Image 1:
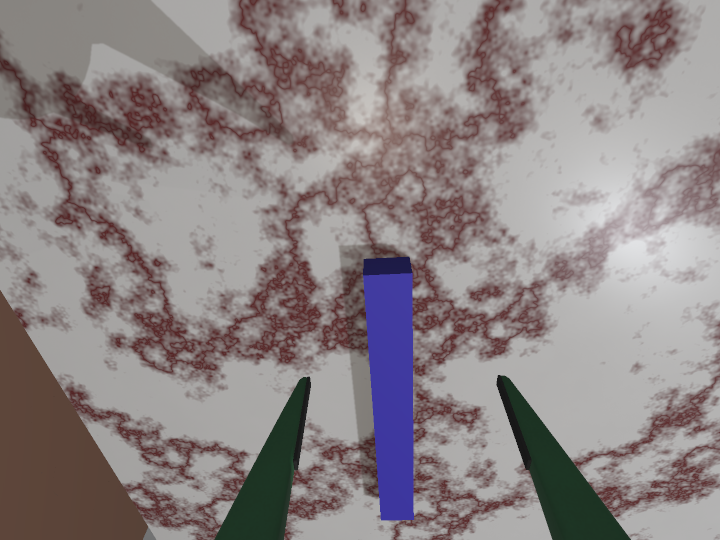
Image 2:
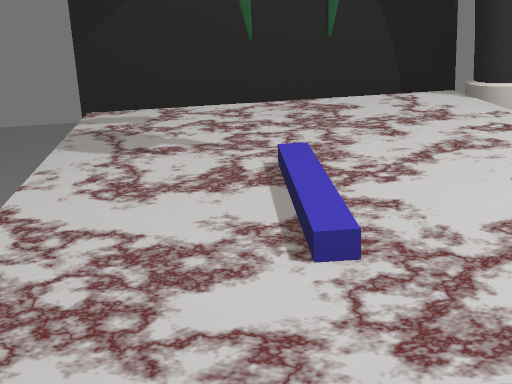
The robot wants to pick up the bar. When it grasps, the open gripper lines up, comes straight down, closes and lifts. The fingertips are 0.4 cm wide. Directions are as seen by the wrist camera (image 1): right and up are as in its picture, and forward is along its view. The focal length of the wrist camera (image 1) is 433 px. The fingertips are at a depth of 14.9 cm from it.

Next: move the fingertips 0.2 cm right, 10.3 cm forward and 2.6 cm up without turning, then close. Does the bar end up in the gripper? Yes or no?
Yes

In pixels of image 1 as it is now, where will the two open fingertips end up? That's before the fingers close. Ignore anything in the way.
(333, 290) and (443, 289)

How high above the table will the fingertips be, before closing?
0.7 cm

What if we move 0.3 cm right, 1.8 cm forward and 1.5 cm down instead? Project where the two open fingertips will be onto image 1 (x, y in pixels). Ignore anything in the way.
(322, 408) and (489, 407)

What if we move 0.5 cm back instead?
(309, 384) and (501, 382)

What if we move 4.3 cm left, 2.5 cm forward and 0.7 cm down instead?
(210, 382) and (368, 381)

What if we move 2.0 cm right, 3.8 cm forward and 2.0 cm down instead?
(366, 403) and (514, 402)
